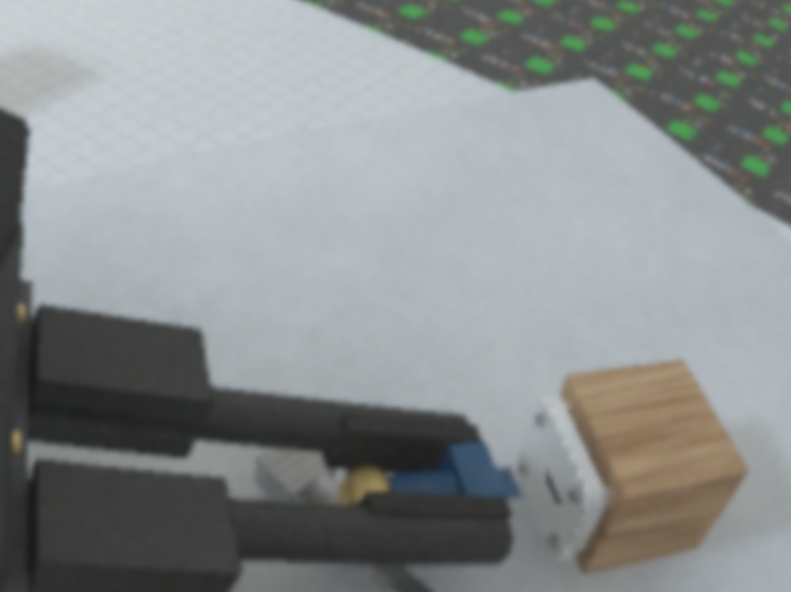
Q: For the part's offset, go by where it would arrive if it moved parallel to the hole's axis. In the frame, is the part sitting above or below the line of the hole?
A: Above
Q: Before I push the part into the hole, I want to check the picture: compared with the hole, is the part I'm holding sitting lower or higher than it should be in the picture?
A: higher
